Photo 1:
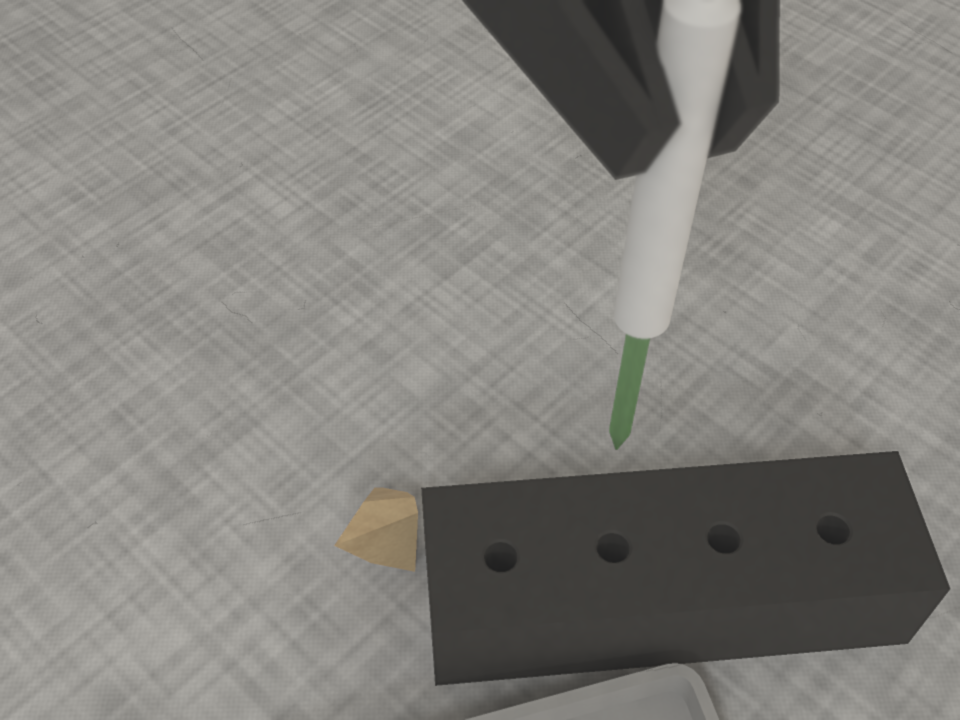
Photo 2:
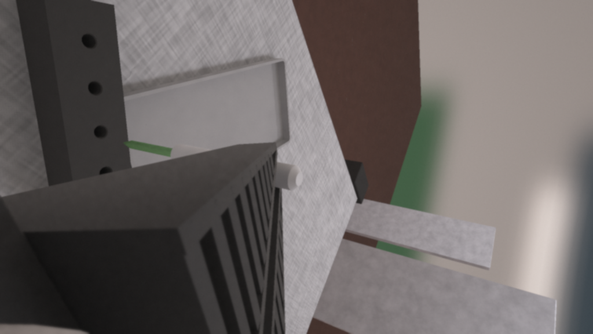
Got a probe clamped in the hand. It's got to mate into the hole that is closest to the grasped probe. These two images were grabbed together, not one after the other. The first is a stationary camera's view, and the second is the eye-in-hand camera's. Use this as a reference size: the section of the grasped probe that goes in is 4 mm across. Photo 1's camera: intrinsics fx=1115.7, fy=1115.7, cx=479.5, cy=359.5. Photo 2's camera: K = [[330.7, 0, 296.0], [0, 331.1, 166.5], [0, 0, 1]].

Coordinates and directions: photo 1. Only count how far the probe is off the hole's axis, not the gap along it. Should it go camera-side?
Yes.
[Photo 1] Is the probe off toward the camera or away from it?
away
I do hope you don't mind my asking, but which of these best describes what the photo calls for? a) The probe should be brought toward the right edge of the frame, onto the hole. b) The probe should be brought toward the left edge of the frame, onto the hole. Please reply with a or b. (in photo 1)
a
